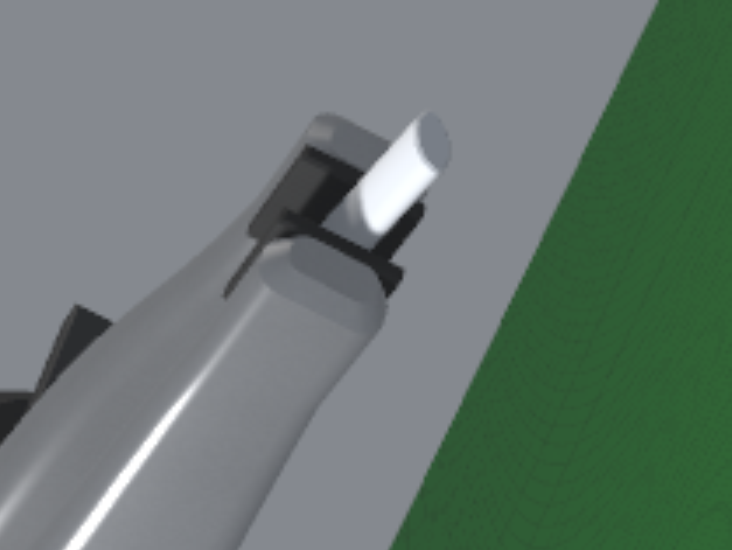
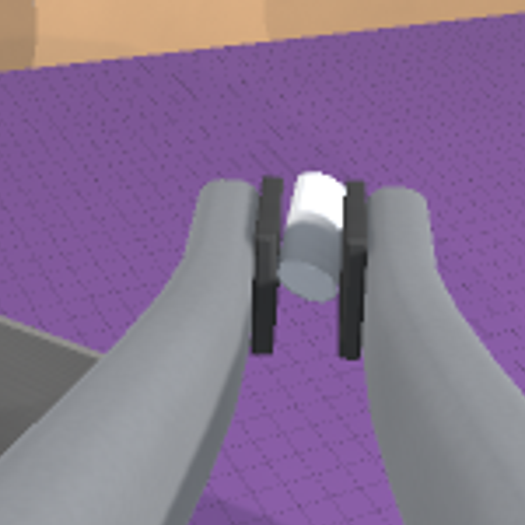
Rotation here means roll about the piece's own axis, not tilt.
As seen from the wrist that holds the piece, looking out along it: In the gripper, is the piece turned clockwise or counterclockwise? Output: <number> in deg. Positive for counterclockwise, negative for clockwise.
-24
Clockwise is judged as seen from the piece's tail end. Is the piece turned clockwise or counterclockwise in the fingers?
Clockwise
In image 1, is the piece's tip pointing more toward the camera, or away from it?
Toward
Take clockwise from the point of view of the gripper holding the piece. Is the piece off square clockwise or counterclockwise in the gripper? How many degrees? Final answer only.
24° clockwise
